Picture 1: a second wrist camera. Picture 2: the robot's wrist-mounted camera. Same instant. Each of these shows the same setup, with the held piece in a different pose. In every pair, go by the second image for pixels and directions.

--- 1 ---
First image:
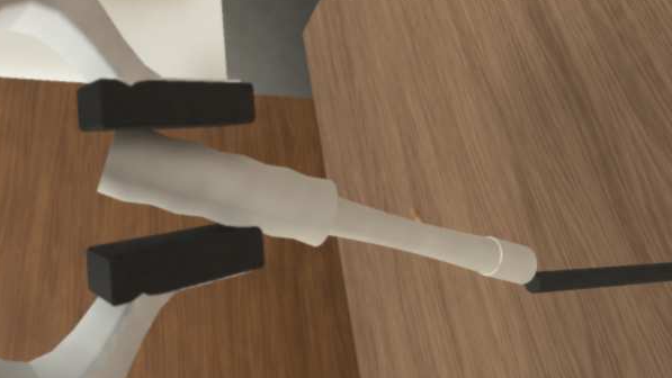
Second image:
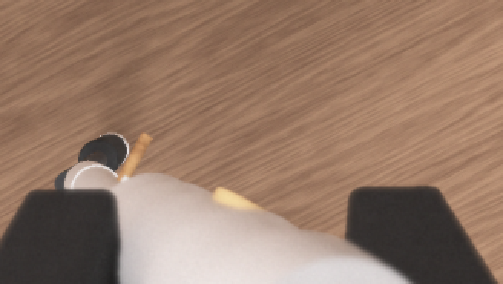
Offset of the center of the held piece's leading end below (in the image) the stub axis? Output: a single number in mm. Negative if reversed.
-0.3
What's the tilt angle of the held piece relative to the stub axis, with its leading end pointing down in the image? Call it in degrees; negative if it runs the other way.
0.5
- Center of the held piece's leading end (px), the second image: (88, 184)
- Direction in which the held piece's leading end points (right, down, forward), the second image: [-0.32, -0.13, 0.94]

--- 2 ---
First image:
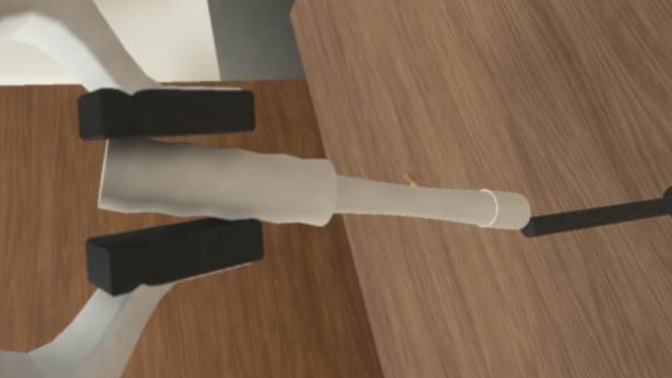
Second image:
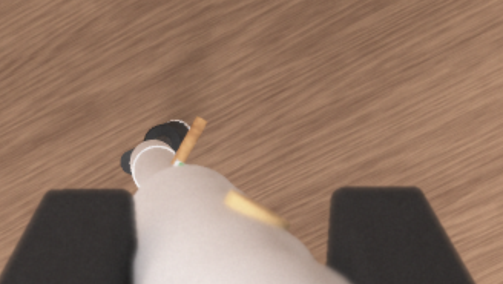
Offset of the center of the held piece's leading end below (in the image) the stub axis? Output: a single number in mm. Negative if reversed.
-0.2
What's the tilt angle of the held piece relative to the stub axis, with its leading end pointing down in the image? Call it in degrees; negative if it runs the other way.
-2.4
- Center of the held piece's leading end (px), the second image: (153, 162)
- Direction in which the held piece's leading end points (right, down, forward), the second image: [-0.17, -0.19, 0.97]

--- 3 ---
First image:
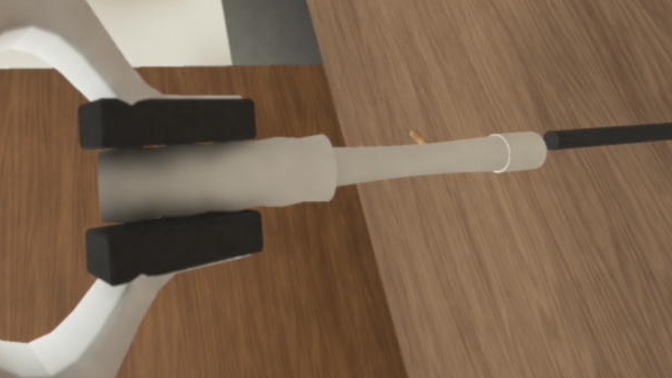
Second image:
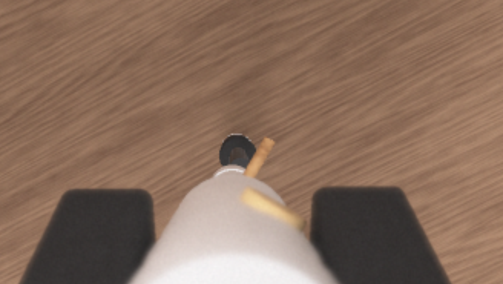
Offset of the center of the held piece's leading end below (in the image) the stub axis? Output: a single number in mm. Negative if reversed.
3.0
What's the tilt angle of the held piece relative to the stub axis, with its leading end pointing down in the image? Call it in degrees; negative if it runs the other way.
0.0
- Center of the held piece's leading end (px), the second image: (232, 187)
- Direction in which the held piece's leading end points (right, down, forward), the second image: [0.02, -0.12, 0.99]

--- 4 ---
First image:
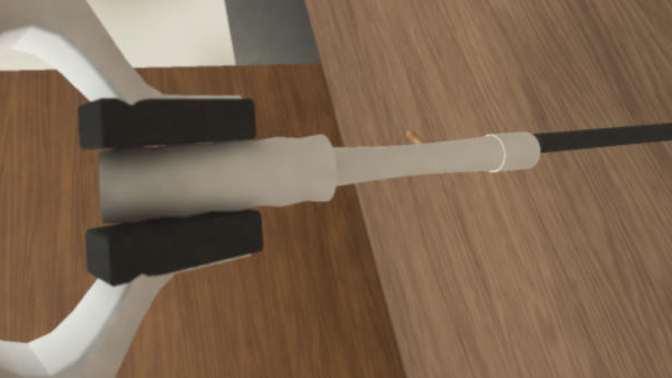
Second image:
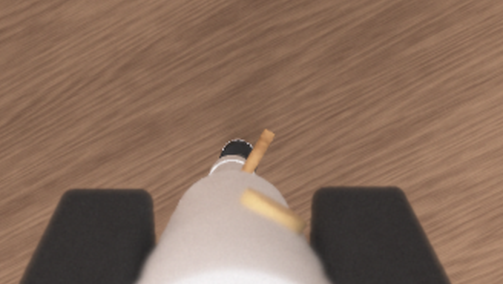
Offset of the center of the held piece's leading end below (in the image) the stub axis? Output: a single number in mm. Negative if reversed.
-0.1
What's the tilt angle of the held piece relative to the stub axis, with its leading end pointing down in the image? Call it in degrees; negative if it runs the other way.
-2.1
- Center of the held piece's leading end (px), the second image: (232, 177)
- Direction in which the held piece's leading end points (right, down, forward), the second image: [0.02, -0.15, 0.99]

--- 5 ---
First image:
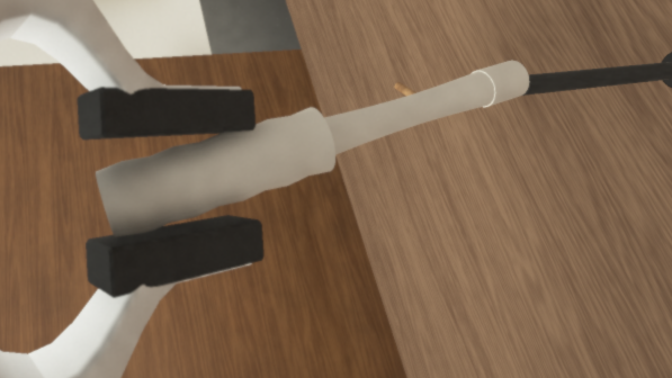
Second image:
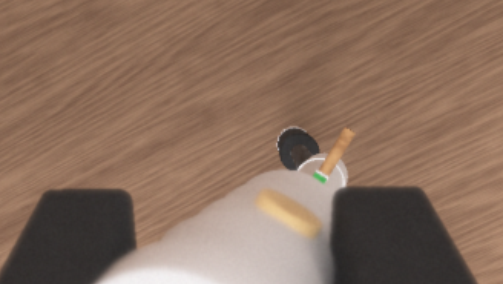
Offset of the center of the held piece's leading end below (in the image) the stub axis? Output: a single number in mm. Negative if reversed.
-0.1
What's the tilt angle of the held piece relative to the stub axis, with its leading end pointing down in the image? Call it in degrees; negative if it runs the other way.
-0.3
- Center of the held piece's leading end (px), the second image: (324, 176)
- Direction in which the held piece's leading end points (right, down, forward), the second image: [0.24, -0.15, 0.96]
